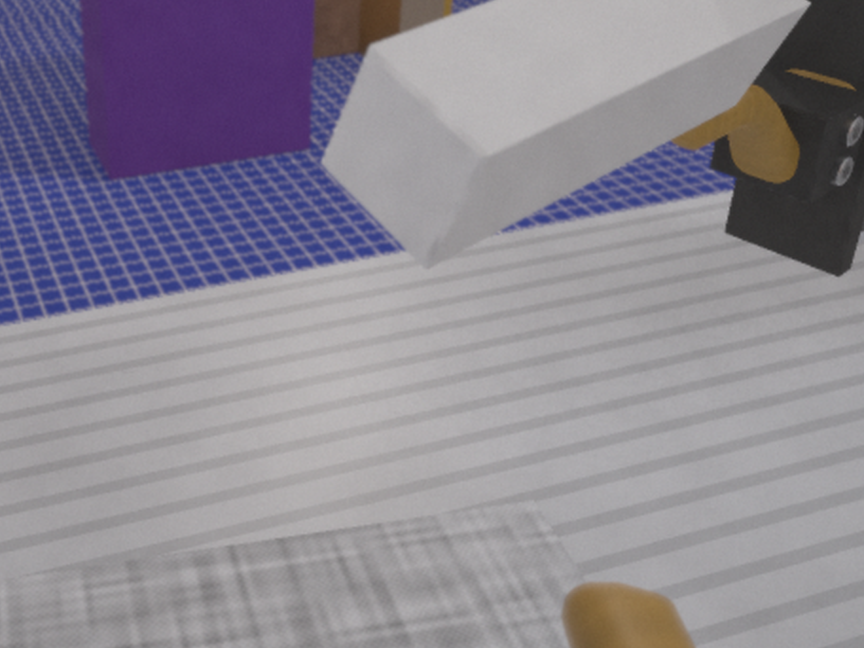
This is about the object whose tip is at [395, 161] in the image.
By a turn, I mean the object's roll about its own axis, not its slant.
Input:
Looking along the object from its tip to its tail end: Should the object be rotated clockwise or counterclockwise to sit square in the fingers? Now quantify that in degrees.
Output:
23° counterclockwise
